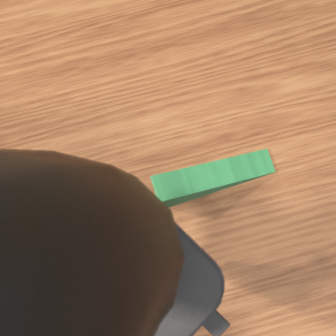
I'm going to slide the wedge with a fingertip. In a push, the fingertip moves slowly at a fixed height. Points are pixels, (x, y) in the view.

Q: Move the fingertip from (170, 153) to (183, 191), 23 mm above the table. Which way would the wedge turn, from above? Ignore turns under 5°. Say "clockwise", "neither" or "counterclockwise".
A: counterclockwise
